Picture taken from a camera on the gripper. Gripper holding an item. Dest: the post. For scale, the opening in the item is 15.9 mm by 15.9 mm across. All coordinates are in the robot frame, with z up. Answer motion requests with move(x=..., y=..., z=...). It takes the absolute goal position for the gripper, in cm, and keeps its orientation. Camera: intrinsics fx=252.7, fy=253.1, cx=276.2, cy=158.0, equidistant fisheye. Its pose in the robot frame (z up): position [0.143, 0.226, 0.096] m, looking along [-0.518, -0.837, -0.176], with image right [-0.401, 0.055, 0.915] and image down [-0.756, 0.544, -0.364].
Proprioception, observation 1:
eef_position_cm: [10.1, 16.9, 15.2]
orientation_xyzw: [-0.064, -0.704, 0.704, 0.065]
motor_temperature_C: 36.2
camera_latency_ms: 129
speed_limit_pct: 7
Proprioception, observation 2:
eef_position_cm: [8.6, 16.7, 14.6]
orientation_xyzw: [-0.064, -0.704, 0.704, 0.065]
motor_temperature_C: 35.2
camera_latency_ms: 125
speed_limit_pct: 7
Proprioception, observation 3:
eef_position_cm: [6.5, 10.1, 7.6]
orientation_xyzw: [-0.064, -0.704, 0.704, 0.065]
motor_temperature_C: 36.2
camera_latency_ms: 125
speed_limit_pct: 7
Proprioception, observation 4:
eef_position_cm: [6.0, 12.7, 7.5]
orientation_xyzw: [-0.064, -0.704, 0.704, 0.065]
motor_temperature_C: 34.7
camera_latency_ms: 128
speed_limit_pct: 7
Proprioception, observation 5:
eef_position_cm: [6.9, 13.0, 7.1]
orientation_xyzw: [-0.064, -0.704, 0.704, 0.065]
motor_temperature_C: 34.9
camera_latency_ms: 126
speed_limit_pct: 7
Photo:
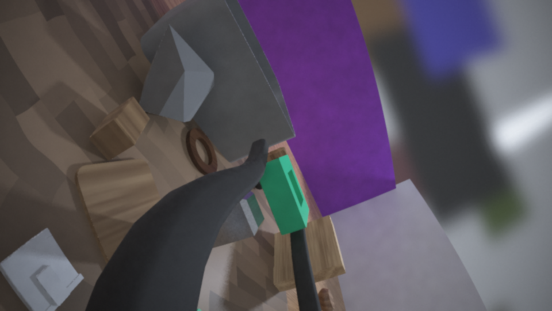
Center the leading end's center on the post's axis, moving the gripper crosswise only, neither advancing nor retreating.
move(x=7.9, y=14.6, z=7.1)
